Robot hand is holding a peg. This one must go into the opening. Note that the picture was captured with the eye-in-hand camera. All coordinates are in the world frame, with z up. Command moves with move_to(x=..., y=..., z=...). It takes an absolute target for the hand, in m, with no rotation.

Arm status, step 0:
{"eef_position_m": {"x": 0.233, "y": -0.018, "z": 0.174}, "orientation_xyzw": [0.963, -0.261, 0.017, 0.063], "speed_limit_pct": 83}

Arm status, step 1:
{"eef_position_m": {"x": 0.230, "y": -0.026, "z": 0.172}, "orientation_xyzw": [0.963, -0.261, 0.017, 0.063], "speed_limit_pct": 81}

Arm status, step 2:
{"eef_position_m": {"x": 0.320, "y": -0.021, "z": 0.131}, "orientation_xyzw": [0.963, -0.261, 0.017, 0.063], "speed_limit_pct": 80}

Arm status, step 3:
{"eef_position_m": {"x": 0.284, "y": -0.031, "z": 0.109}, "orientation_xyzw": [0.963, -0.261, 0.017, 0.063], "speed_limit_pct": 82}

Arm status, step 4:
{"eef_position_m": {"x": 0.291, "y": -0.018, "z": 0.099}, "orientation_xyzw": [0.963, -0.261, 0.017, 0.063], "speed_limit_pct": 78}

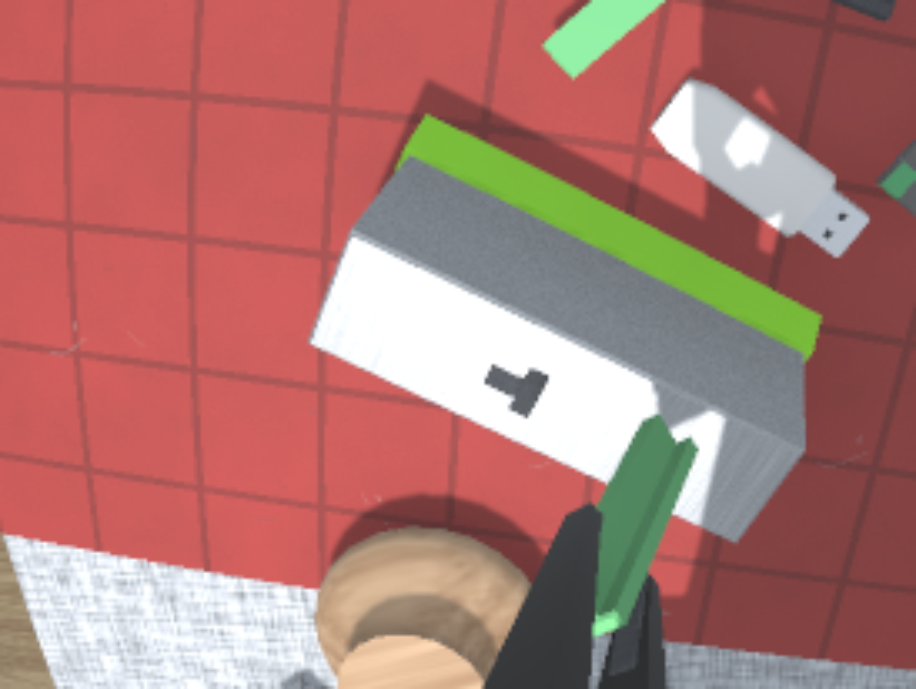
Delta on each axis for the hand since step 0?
{"x": 0.058, "y": 0.000, "z": -0.075}
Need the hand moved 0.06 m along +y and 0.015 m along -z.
move_to(x=0.291, y=0.042, z=0.084)
